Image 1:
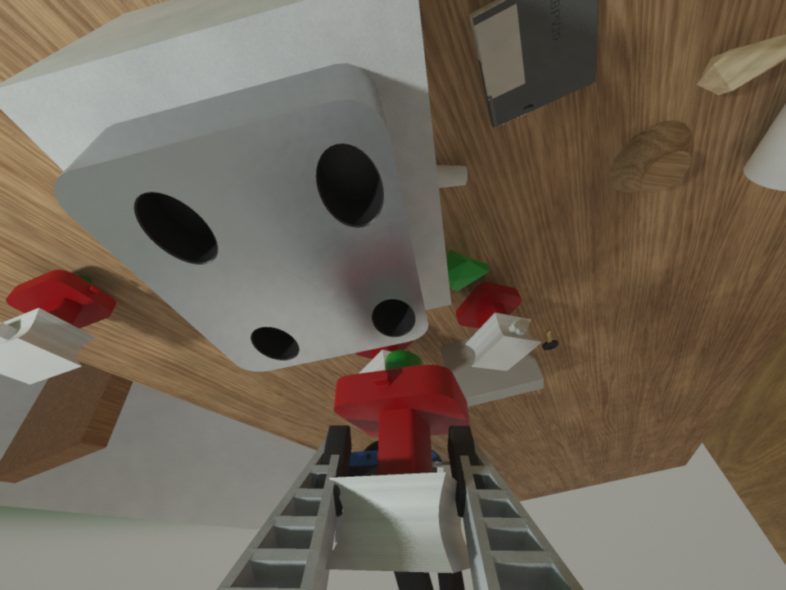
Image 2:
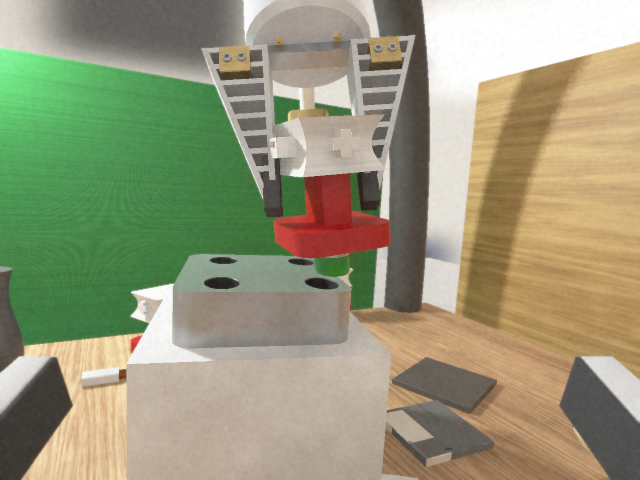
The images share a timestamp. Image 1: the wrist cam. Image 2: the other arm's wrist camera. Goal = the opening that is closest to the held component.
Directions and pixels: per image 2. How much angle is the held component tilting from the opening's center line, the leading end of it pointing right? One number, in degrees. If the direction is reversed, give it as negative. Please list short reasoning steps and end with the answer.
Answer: Leading end at (331, 270)
50 mm back along its center line: (326, 179)
If it were straight, that would be at (337, 179)
The difference has a component of 11.1 px left
At about 1.86 px/mm, that's 11.1 / 1.86 = 6.0 mm
Its tail end leans asin(6.0 / 50) = 7° that way, so its leading end points right
=> 7
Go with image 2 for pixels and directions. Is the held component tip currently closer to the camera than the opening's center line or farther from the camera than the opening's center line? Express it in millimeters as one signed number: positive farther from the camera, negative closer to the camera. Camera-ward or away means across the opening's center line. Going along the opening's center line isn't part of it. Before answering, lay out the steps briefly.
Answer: Image 2: leading end at (331, 270), opening at (321, 283)
Image 1: leading end at (405, 362), opening at (393, 319)
Let g be the gap along the axis, d the offset away from image 2's camera, and s the offset to the right in image 2
s ≈ 5.3 mm
In image 2 it looks 7.6 mm out along the axis: 0.97 g + 0.23 d = 7.6
In image 1 it looks 21.9 mm out along the axis: 0.8 g - 0.59 d + 0.09 s = 21.9
Solving: g = 12.4 mm, d = -19.4 mm
=> -19.4
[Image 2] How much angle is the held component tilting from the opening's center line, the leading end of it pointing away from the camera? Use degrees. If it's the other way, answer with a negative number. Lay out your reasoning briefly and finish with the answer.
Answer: If it were straight, the held component would be seen about 79° from end-on
It's seen about 73° from end-on
Its tail end leans 79 - 73 = 6° closer to the camera, so its leading end points farther from the camera
=> 6
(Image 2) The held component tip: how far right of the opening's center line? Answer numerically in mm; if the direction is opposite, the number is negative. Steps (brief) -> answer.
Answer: Leading end at (331, 270), opening at (321, 283)
Gap along the axis ≈ 12.4 mm
Pushed straight in, it lands at (330, 291)
Its miss has a component of 9.1 px right
Scale that way ≈ 1.71 px/mm
Offset = 9.1 / 1.71 = 5.3 mm
=> 5.3
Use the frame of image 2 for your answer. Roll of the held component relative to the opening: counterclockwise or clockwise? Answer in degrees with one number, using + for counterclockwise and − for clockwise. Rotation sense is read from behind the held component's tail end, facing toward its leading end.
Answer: 8
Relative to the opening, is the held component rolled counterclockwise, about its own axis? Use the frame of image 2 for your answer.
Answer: Yes
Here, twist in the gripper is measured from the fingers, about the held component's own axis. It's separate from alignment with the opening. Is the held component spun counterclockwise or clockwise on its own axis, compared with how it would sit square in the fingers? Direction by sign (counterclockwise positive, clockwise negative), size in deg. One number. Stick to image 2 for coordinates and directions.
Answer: 18
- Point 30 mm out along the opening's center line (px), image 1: (402, 376)
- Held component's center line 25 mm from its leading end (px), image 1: (406, 413)
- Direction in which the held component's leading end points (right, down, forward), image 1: [0.01, -0.81, 0.59]
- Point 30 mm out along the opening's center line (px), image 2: (324, 234)
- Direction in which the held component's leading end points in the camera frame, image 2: [0.07, 0.98, 0.21]
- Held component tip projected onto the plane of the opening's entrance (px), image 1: (401, 341)
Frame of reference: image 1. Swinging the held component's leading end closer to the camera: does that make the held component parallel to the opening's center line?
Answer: No
